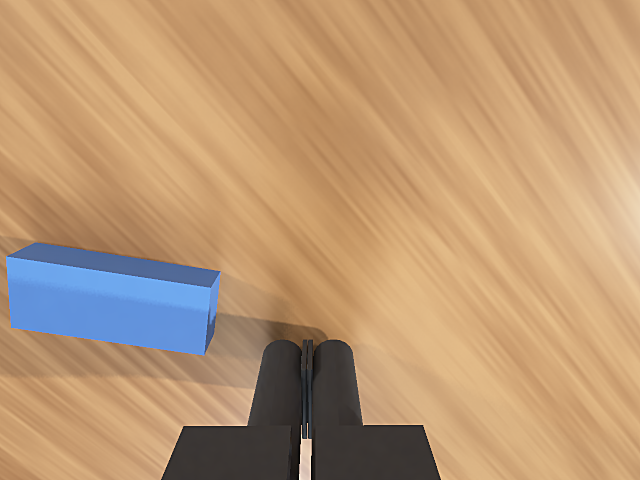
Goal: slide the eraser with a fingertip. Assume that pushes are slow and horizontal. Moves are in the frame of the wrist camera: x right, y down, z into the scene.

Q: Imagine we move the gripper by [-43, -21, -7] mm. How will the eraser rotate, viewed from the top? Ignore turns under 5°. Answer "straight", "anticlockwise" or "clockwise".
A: straight

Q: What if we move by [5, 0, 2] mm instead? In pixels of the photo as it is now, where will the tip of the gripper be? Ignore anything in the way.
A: [323, 370]
